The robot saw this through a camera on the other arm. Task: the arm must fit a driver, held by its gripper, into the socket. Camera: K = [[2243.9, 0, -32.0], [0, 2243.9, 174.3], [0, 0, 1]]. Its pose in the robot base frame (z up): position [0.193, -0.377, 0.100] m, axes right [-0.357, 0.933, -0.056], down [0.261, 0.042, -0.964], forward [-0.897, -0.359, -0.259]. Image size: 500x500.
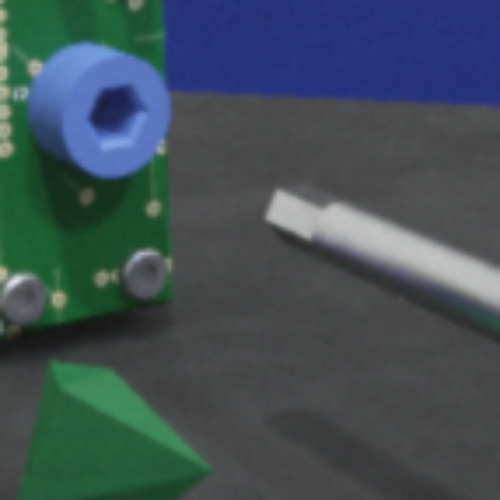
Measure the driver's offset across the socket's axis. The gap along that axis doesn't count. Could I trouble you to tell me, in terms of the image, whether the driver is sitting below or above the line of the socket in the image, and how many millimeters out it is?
Below, 3 mm
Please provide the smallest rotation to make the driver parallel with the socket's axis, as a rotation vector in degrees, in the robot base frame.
[0, 0, 2]
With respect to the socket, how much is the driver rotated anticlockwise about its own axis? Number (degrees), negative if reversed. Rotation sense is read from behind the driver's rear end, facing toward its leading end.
+3
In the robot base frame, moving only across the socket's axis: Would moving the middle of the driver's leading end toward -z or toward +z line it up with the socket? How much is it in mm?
+z, 4 mm
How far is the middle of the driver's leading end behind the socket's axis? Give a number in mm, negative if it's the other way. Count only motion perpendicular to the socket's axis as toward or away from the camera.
+4
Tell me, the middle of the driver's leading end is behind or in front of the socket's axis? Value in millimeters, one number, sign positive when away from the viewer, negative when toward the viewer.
+4
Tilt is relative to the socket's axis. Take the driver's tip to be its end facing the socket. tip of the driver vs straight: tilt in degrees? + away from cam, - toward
+2°
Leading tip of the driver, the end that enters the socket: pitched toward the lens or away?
Away
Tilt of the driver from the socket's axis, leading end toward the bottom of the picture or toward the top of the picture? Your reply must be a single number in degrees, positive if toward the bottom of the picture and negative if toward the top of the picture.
-1
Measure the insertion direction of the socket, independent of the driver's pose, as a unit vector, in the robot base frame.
[-0.69, -0.73, 0.00]
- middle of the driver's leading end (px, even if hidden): (290, 211)
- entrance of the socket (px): (116, 116)
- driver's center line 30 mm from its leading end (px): (449, 282)
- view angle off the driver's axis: 35 degrees
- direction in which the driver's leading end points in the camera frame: [-0.40, -0.22, 0.89]
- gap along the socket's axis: 35 mm
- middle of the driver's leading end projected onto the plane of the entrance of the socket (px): (132, 147)
